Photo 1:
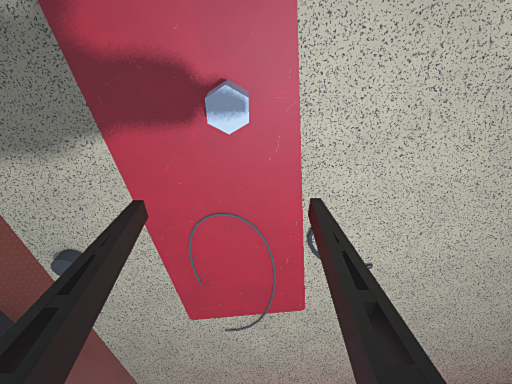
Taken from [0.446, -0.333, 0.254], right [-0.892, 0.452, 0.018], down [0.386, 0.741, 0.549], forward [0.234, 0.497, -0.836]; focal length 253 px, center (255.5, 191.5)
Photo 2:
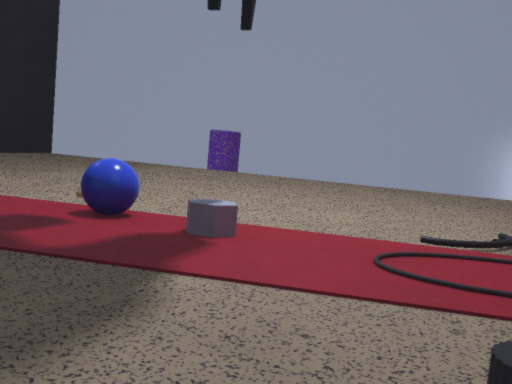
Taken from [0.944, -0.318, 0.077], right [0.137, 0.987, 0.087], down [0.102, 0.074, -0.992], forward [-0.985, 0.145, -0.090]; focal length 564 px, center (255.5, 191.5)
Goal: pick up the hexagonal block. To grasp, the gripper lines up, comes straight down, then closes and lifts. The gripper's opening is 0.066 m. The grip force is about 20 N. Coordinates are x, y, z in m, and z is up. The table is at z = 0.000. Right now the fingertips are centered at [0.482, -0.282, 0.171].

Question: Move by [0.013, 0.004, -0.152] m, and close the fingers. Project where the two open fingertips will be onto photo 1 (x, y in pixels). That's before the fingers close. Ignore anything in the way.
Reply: [195, 118] and [266, 117]

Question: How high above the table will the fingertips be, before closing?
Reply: 0.019 m

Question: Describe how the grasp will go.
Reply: It's held firmly, and lifts cleanly.
